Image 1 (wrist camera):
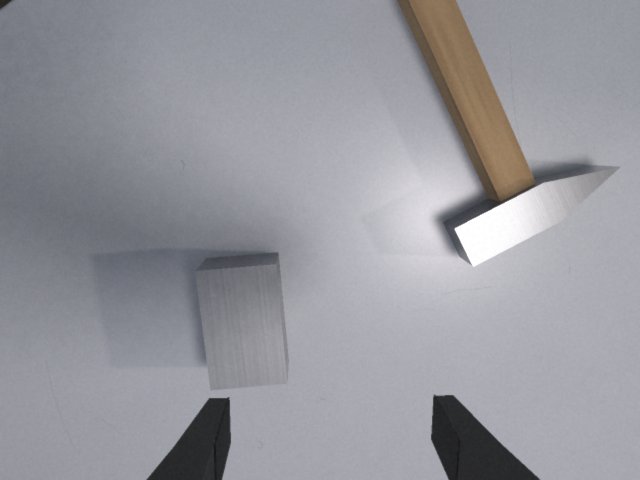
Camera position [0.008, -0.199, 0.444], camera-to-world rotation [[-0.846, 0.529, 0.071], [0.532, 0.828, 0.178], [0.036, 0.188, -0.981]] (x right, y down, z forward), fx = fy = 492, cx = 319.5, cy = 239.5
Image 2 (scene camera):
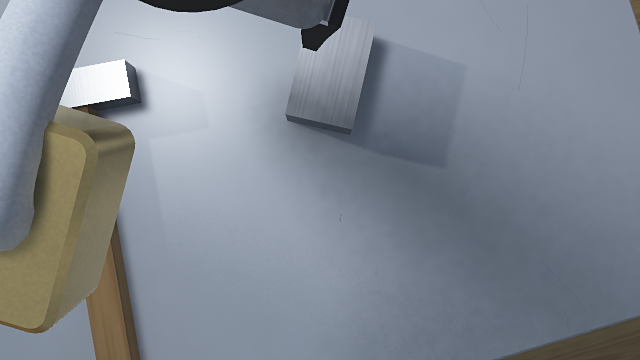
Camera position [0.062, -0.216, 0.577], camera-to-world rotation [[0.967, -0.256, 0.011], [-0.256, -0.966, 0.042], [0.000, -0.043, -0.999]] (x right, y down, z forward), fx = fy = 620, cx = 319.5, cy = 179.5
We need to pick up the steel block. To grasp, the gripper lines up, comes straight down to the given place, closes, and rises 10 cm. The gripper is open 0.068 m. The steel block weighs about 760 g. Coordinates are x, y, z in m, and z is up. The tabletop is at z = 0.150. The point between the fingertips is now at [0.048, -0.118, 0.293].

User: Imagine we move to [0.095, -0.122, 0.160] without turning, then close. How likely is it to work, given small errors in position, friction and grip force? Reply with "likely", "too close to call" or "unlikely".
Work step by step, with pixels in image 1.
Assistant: Open fingertips: [193, 332] and [305, 331]
Their height above the table: 0.010 m
Way in: clear.
The fingers overlap it by 0.021 m from their tips.
Width at the pads: 0.045 m
Once gripped, the pads press on it about 5° from head-on.
Weight: about 760 g
Center of mass: [245, 319], 0.010 m horizontally from the middle of where it's gripped
The pads can hold that.
Answer: likely

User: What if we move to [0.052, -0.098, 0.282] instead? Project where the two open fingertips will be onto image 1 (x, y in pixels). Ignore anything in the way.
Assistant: [257, 448] and [442, 445]

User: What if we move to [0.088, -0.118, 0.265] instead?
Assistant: [158, 430] and [329, 428]

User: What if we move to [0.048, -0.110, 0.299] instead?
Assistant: [241, 446] and [447, 443]

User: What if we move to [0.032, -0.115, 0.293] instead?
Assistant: [275, 400] and [477, 397]

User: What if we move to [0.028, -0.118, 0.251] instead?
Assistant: [285, 339] and [448, 338]

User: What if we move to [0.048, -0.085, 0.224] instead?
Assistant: [288, 392] and [427, 390]

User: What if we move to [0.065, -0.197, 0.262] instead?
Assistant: [84, 233] and [268, 233]
